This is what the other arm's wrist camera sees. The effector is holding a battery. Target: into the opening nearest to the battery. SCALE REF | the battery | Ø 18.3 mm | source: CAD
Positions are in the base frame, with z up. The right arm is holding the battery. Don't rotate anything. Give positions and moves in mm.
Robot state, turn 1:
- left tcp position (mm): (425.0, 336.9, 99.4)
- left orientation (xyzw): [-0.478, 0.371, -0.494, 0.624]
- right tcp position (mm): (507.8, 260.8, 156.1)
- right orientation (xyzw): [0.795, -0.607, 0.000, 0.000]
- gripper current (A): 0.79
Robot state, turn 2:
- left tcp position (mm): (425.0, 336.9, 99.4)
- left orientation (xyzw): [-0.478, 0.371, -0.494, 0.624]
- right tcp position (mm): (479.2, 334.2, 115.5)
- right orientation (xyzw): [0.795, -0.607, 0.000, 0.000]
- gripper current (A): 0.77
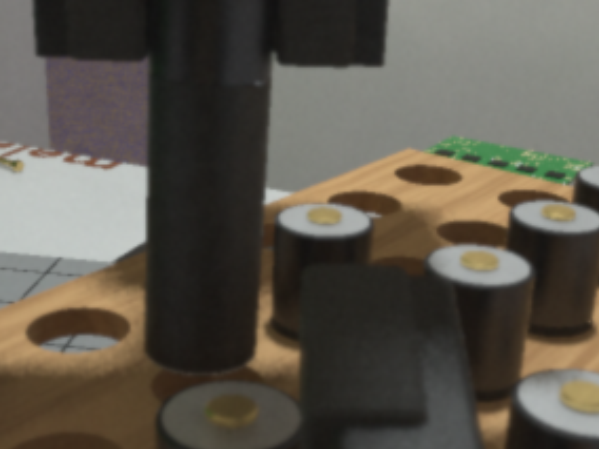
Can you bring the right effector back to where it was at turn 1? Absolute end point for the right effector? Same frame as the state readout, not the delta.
(507.8, 260.8, 156.1)
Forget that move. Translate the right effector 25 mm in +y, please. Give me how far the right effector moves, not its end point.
(0.0, 25.0, 0.0)
